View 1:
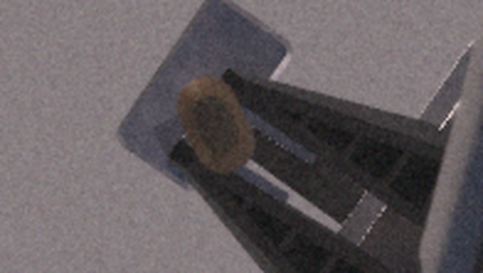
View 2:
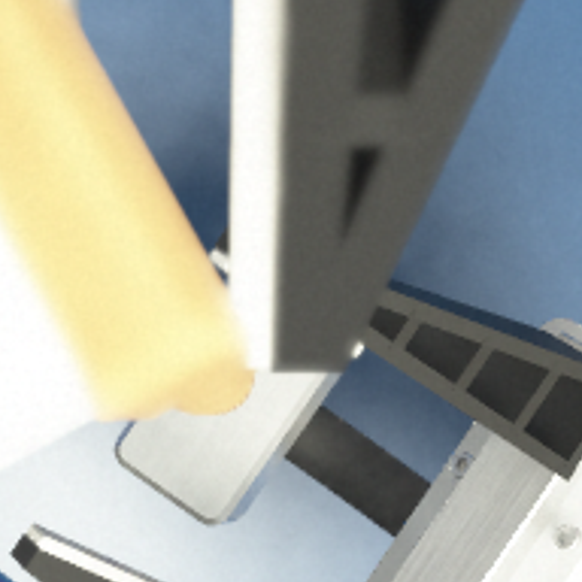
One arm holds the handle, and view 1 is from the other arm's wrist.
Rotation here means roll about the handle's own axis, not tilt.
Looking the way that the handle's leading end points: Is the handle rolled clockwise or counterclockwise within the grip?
Counterclockwise
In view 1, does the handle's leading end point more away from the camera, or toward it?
Toward
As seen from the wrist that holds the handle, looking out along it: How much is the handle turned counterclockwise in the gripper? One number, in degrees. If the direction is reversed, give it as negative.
+29.7
